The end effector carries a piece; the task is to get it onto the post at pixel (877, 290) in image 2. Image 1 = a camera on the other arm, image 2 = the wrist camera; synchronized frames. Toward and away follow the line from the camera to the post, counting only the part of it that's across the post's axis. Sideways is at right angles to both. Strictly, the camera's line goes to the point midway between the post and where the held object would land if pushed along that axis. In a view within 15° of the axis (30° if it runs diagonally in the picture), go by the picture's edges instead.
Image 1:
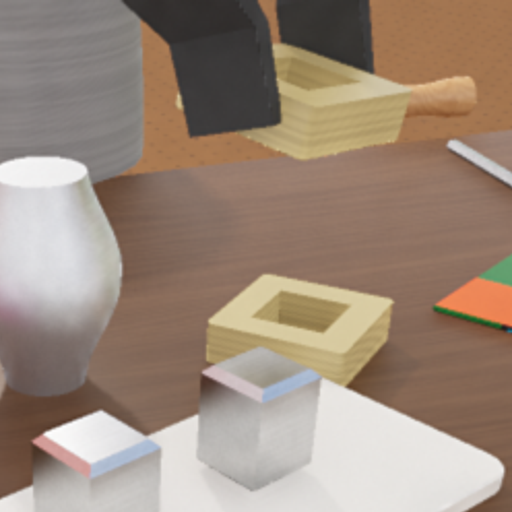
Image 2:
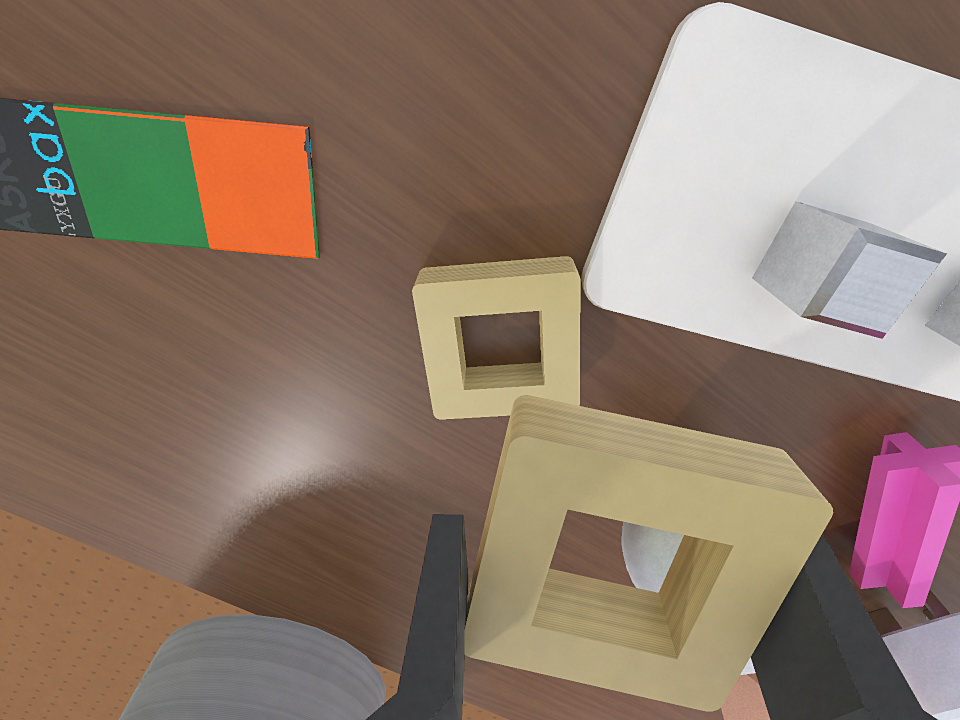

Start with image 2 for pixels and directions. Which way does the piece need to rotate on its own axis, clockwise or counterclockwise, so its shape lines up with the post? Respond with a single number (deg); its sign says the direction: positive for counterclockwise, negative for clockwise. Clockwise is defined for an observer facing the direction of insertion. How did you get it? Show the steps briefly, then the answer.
Across its leading end, its midline runs from [489, 501] to [738, 556]
Matched to the post, that would run from [492, 493] to [733, 563]
So it's rolled about 5° counterclockwise
=> -5

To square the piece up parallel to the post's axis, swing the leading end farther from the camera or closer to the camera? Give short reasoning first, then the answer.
If it were straight, the piece would be seen about 50° from end-on
It's seen about 41° from end-on
Its back end leans 50 - 41 = 9° closer to the camera, so its leading end points farther from the camera
=> closer

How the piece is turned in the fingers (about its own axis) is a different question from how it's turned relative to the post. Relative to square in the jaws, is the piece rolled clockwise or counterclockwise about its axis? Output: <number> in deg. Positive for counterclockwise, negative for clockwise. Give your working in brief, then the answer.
Across its leading end, its midline runs from [489, 501] to [738, 556]
Square in the fingers, that would run from [487, 519] to [745, 538]
So it's rolled about 10° clockwise
=> -10

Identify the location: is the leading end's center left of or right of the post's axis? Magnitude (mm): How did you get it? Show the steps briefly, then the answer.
Leading end at [613, 528], post at [877, 290]
Gap along the axis ≈ 37.9 mm
Pushed straight on, it lands at [580, 400]
Its miss has a component of 300.2 px left
Scale that way ≈ 4.94 px/mm
Offset = 300.2 / 4.94 = 60.8 mm
=> 60.8 mm left
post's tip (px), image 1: [261, 367]
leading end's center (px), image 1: [286, 123]
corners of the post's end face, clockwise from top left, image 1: [213, 365], [260, 346], [310, 368], [262, 389]
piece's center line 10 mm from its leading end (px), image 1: [296, 83]
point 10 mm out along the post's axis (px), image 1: [265, 327]
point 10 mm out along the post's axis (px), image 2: [913, 310]
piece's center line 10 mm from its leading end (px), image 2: [622, 574]
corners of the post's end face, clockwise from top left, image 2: [867, 242], [939, 263], [886, 333], [819, 314]
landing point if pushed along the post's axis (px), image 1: [273, 264]

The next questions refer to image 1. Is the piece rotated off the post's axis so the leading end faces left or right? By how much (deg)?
9° left
